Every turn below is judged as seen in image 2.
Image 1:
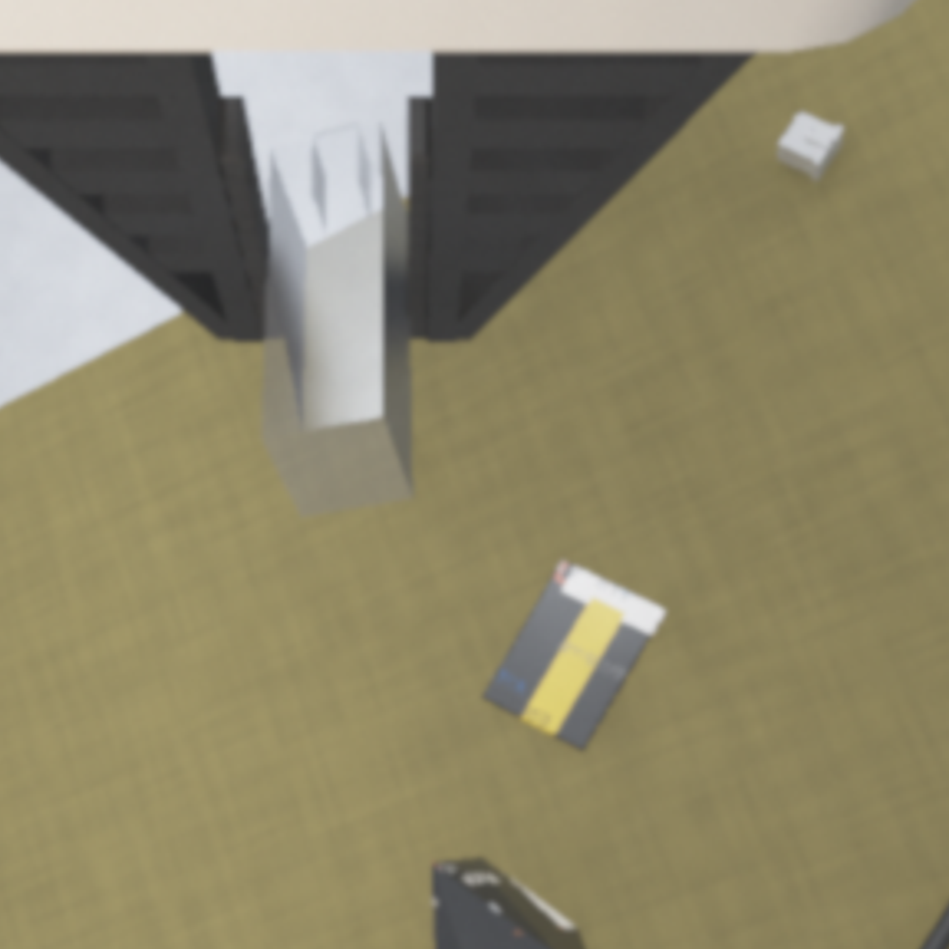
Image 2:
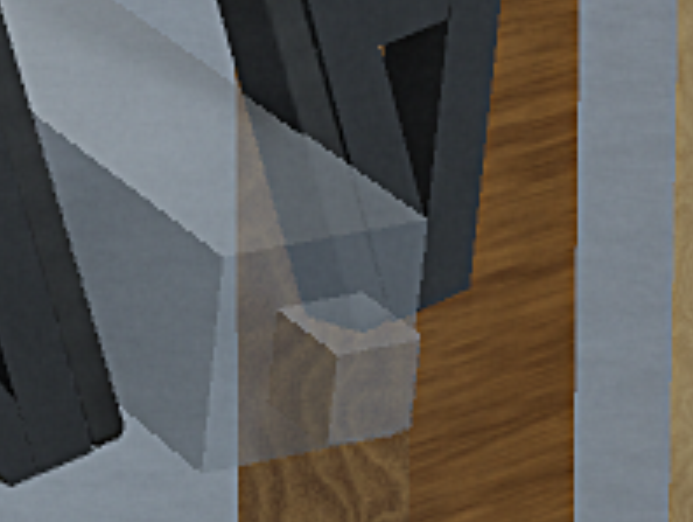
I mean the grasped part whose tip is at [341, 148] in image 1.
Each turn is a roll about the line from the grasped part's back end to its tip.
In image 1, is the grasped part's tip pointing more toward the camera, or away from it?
Away

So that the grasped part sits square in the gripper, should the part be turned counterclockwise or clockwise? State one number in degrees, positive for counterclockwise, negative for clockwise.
+14
